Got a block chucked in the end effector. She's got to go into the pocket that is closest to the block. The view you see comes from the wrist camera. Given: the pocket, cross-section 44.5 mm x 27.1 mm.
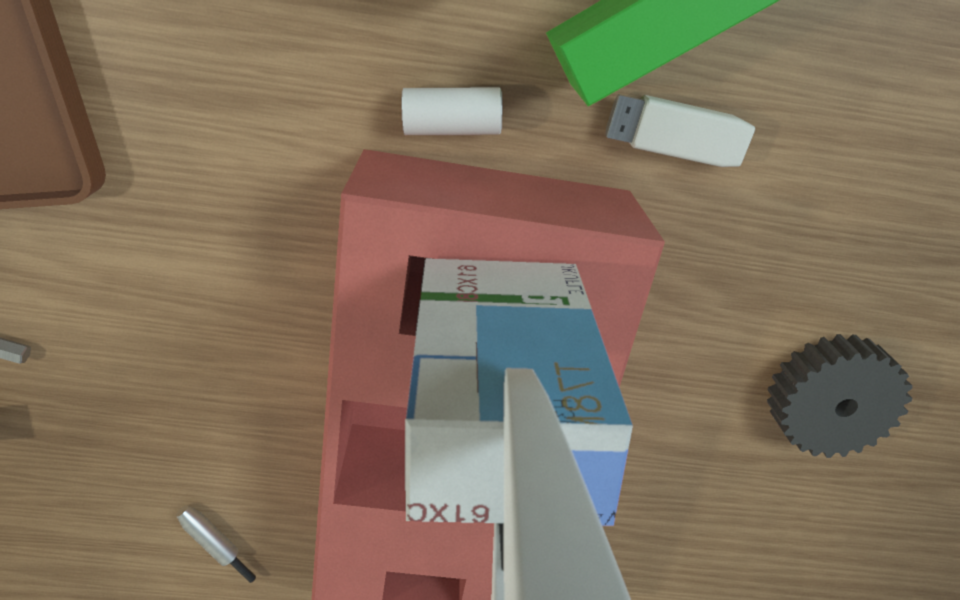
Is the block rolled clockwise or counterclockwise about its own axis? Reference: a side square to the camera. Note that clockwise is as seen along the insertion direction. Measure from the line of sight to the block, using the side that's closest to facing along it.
Clockwise
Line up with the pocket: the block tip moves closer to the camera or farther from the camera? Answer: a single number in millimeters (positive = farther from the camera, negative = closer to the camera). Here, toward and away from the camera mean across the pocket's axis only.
2.4
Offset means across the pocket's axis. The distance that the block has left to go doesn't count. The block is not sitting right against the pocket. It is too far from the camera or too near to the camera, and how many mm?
Too near to the camera, by 2.4 mm.
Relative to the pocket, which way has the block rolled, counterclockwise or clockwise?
Counterclockwise
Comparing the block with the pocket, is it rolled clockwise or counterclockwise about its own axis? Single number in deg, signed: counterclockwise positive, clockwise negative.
7
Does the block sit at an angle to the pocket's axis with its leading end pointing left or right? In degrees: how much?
0°
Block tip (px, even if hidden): (498, 299)
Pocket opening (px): (476, 305)
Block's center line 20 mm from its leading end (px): (501, 333)
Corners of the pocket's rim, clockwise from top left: (408, 255), (556, 276), (538, 352), (398, 333)
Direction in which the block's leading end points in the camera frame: [-0.02, -0.46, 0.89]
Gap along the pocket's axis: 1.8 mm
